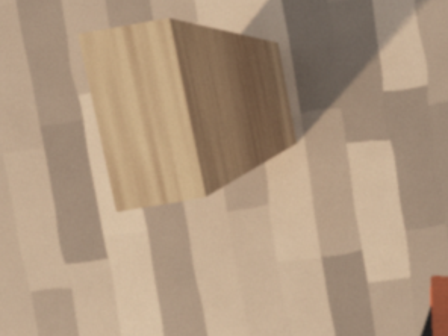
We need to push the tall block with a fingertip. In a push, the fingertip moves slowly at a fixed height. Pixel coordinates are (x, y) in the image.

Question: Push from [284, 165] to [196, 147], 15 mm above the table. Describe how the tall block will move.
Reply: It slides, and turns clockwise by about 20° (seen from above).

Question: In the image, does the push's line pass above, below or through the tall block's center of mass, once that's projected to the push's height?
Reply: Below it

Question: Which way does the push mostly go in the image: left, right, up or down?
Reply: left
